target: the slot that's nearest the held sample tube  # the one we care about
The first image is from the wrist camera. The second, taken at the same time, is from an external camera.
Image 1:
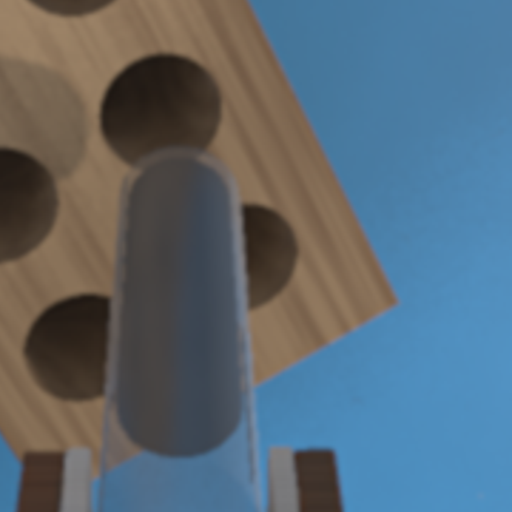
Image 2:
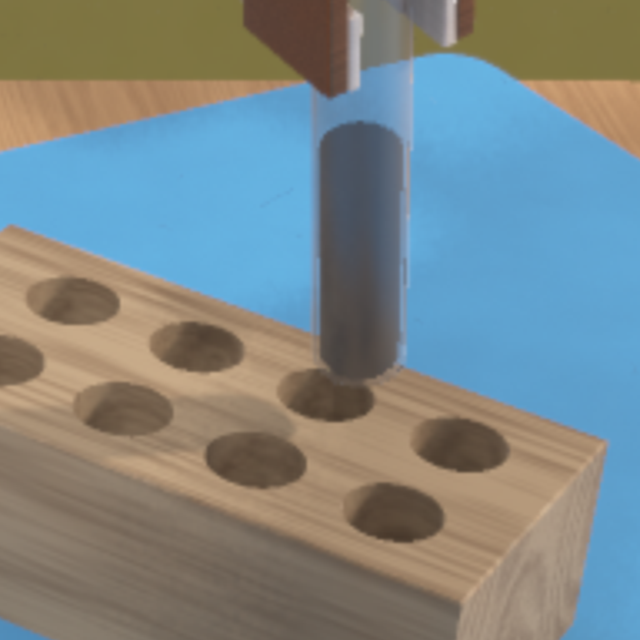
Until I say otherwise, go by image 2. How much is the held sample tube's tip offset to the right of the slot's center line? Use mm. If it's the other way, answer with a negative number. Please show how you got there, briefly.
Tip at (359, 358), slot at (325, 394)
Gap along the axis ≈ 11.4 mm
Pushed straight in, it lands at (350, 416)
Its miss has a component of 27.9 px to the right
Scale that way ≈ 5.86 px/mm
Offset = 27.9 / 5.86 = 4.8 mm
=> 4.8

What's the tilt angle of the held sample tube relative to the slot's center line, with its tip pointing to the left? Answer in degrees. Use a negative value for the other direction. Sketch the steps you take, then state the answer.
Tip at (359, 358)
50 mm back along its center line: (361, 126)
If it were straight, that would be at (397, 89)
The difference has a component of 30.3 px to the left
At about 6.33 px/mm, that's 30.3 / 6.33 = 4.8 mm
Its tail end leans asin(4.8 / 50) = 6° that way, so its tip points to the right
=> -6

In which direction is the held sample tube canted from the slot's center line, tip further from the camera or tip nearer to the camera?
further

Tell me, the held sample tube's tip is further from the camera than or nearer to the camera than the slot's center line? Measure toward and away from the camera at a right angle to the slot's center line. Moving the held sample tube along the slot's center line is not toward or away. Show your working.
Image 2: tip at (359, 358), slot at (325, 394)
Image 1: tip at (179, 196), slot at (161, 113)
Let g be the gap along the axis, d the offset away from image 2's camera, and s the offset to the right in image 2
s ≈ 4.8 mm
In image 2 it looks 6.8 mm out along the axis: 0.86 g + 0.52 d = 6.8
In image 1 it looks -4.0 mm across the axis (right is positive): 0.95 d + 0.31 s = -4.0
Solving: g = 11.4 mm, d = -5.8 mm
=> nearer
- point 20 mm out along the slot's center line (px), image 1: (196, 165)
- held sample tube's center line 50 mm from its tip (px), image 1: (179, 433)
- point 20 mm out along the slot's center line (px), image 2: (339, 293)
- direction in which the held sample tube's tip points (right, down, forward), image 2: [0.02, 0.72, 0.69]
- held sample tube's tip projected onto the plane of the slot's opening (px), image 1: (160, 165)
